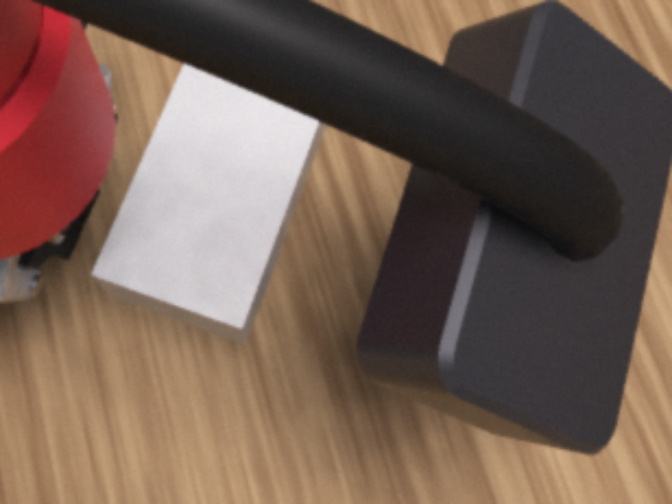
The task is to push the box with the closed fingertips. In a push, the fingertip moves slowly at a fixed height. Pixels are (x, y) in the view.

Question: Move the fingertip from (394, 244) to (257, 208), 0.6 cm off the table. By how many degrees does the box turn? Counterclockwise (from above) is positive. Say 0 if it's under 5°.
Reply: 0
